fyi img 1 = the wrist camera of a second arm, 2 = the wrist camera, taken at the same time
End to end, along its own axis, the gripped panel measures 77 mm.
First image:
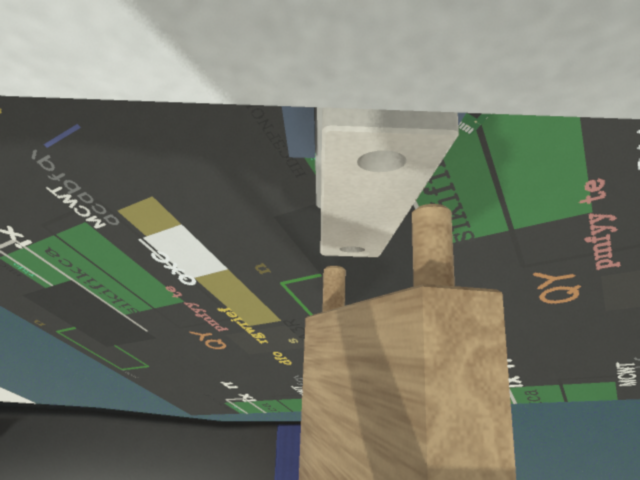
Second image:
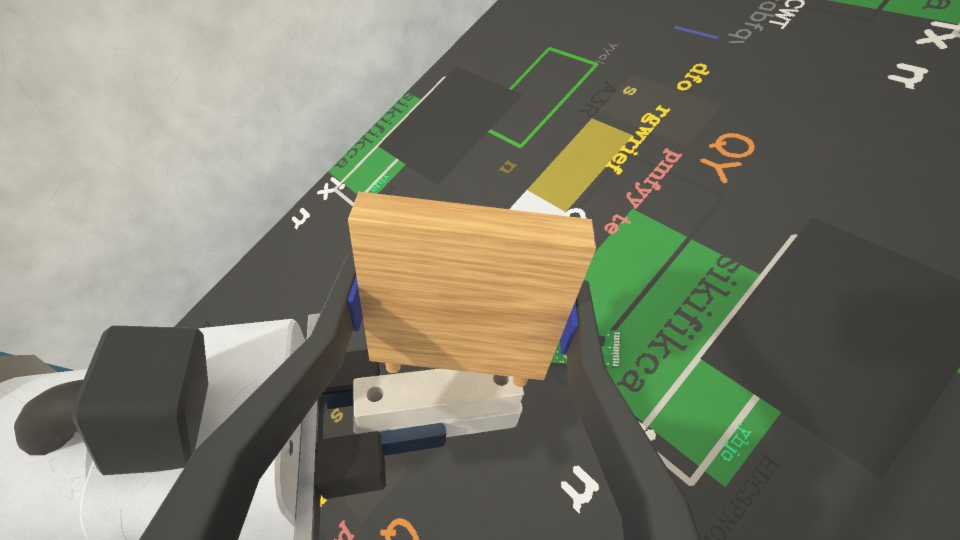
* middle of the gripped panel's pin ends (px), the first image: [369, 246]
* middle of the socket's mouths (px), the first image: [362, 219]
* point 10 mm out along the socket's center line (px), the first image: [361, 274]
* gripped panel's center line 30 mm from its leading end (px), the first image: [368, 413]
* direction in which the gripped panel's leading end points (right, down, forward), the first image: [0.03, -0.97, 0.25]
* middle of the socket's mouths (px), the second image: [439, 386]
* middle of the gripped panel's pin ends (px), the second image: [456, 374]
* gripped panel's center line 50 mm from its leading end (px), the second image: [466, 288]
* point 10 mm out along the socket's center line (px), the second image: [440, 372]
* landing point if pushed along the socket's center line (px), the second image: [456, 379]
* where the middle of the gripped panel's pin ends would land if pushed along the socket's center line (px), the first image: [369, 229]
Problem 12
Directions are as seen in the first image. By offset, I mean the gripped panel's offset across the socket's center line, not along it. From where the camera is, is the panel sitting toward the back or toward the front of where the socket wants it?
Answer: back
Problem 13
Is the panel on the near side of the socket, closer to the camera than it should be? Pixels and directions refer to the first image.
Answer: No
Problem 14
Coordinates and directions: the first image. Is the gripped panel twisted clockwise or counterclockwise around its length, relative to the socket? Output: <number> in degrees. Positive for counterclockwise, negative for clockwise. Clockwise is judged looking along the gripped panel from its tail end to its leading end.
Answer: -15
